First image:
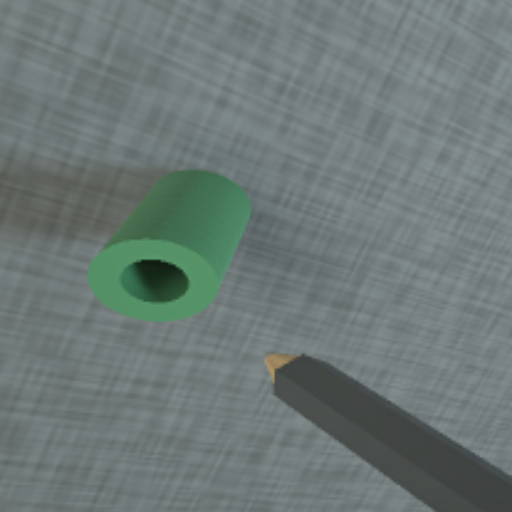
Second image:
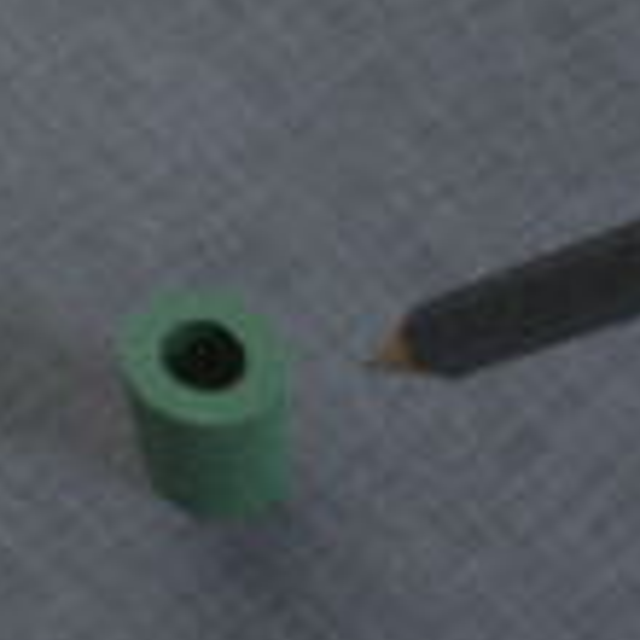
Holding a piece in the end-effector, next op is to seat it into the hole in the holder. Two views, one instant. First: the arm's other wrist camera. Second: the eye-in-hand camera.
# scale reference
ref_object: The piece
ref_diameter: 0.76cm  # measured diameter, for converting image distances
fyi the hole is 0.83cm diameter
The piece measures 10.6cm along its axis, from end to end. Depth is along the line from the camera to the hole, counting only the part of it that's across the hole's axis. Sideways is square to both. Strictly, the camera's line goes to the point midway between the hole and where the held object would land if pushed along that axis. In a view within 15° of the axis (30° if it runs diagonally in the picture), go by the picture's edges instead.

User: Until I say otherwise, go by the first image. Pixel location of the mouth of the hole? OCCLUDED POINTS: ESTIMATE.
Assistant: [155, 281]

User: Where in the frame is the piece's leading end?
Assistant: [265, 354]

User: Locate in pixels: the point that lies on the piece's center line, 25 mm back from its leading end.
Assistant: [349, 410]

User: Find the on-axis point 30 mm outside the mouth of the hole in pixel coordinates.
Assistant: [92, 385]

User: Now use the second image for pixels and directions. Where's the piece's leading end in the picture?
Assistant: [365, 367]

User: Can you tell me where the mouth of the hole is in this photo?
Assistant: [203, 356]

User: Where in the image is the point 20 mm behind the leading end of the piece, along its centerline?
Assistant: [488, 322]

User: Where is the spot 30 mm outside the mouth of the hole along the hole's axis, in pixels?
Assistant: [191, 235]

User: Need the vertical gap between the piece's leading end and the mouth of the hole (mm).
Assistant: 23.0

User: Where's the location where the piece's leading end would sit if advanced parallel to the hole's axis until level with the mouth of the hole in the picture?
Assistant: [356, 442]

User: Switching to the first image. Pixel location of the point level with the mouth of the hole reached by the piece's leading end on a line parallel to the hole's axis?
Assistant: [283, 286]

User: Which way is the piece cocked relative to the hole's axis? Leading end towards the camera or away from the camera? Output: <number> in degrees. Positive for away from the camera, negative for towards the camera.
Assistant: +20

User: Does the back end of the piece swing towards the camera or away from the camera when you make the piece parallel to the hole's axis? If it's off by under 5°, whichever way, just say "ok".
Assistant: Away

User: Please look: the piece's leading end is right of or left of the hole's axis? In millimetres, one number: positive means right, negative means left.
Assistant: +16.1

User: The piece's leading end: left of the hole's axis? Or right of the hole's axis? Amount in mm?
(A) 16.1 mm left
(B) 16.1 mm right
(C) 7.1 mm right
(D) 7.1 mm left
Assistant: B

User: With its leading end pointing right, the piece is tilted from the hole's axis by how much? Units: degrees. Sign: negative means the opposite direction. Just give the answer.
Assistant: -22

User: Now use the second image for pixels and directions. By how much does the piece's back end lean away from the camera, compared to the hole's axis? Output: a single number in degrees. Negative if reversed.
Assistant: -3

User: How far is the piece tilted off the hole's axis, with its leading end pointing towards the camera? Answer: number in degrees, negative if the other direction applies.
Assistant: -3

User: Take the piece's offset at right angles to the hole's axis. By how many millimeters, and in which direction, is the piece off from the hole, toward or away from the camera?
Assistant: 7.8 mm toward the camera

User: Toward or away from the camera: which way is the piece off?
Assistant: Toward the camera
